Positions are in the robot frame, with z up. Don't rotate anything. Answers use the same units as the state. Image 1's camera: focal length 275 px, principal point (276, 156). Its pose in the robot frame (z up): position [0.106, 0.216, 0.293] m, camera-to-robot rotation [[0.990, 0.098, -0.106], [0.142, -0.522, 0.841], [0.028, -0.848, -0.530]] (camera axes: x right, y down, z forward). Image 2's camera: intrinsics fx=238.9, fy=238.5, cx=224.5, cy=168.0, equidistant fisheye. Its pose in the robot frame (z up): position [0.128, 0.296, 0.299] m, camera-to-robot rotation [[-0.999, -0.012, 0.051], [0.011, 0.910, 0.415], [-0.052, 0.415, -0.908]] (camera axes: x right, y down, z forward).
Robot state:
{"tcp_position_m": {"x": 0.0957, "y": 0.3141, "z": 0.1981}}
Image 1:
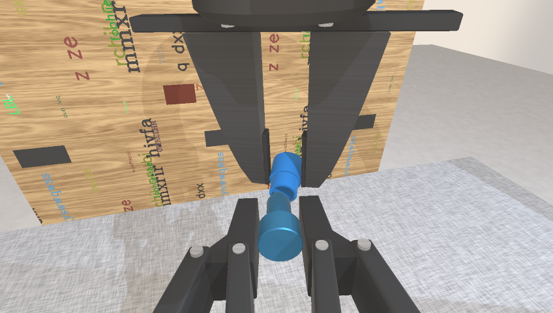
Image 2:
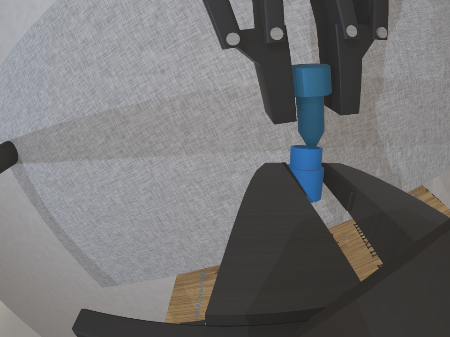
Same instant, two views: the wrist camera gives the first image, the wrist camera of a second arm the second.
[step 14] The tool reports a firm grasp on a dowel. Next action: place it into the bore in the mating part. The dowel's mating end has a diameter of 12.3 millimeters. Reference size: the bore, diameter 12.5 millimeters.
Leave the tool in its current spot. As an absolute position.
{"x": 0.0957, "y": 0.3141, "z": 0.1981}
